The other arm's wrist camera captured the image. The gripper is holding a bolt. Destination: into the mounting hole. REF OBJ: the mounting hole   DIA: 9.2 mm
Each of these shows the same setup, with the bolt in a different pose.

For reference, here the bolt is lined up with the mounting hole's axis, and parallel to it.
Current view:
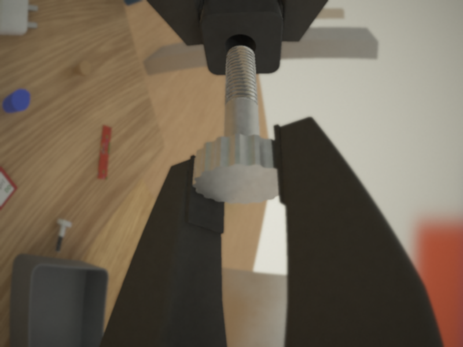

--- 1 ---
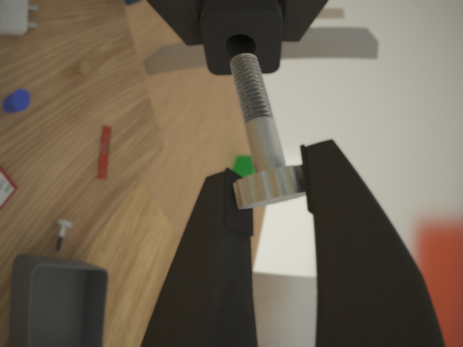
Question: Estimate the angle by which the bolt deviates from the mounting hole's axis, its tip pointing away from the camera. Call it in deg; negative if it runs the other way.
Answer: -15
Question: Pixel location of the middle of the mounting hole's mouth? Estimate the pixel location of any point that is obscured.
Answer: (240, 46)

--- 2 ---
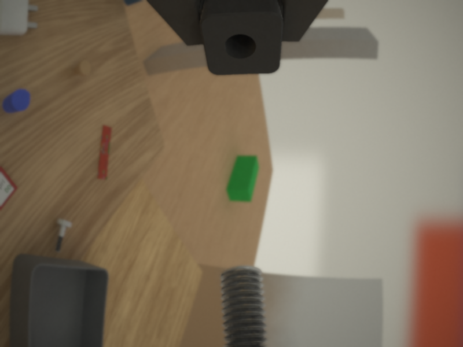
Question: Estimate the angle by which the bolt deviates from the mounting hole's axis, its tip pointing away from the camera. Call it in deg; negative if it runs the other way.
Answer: +15
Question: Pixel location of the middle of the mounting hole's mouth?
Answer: (240, 46)

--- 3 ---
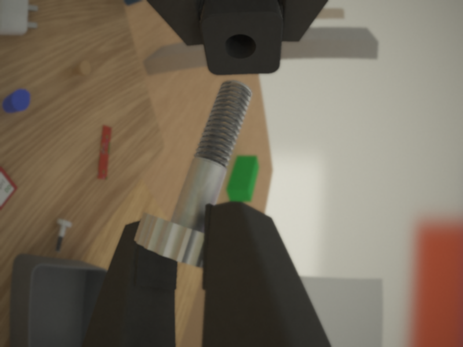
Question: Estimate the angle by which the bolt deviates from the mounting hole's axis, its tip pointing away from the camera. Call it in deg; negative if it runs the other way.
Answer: -11
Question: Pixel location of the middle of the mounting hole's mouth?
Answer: (240, 46)

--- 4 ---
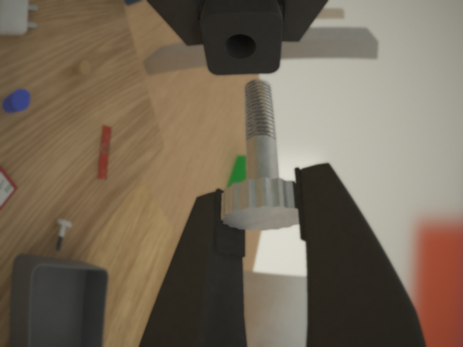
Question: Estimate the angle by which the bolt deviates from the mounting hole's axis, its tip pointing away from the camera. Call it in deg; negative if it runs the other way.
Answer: 0
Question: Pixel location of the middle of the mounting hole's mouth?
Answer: (240, 46)

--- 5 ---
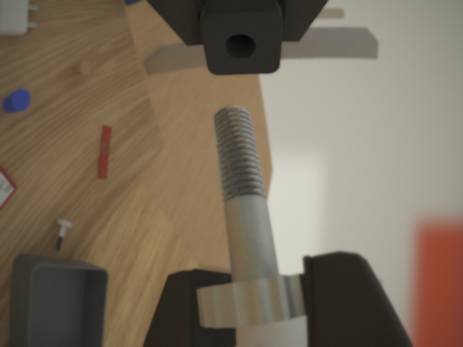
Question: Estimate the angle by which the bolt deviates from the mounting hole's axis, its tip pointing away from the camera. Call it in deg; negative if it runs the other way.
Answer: +1
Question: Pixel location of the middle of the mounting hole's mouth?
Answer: (240, 46)

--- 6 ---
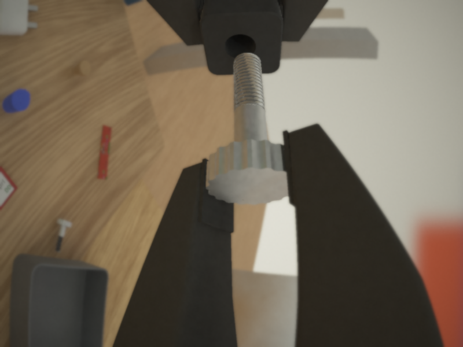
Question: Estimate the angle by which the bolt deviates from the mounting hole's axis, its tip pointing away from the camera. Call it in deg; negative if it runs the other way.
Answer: 0
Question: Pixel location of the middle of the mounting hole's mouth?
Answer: (240, 46)

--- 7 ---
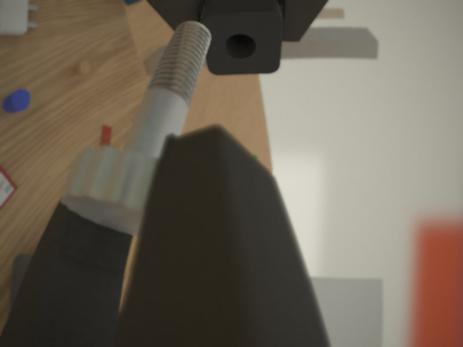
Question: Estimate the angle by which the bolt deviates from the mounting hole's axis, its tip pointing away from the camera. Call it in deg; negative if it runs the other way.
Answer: -1
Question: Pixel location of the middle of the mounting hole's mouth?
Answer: (240, 46)
